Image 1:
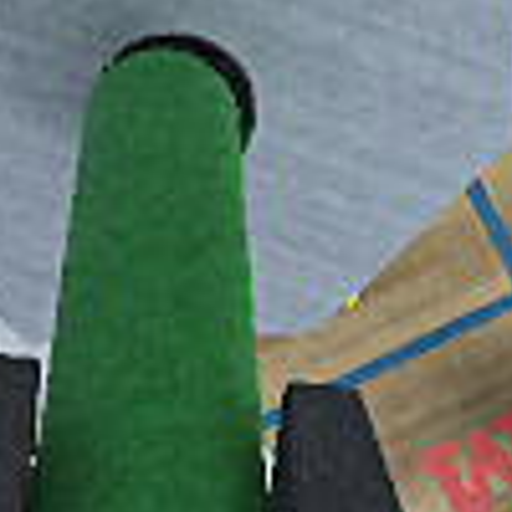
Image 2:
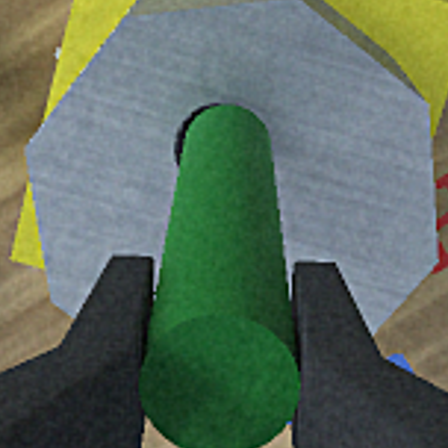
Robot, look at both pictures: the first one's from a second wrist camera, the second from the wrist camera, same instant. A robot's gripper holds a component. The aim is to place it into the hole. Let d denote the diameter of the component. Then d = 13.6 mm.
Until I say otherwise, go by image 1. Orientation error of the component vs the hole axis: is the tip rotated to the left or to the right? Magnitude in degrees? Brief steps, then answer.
Tip at [161, 122]
50 mm back along its center line: [153, 382]
If it were straight, that would be at [155, 375]
The difference has a component of 2.4 px to the left
At about 15.56 px/mm, that's 2.4 / 15.56 = 0.2 mm
Its rear end leans asin(0.2 / 50) = 0° that way
Final answer: 0°
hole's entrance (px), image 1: [173, 111]
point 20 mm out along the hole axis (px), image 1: [172, 192]
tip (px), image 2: [227, 147]
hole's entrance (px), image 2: [221, 148]
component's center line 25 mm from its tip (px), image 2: [226, 193]
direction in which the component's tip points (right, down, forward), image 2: [0.02, -0.26, 0.97]
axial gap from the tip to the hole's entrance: 1.4 mm
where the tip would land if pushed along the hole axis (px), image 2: [227, 145]
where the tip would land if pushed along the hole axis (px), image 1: [161, 117]
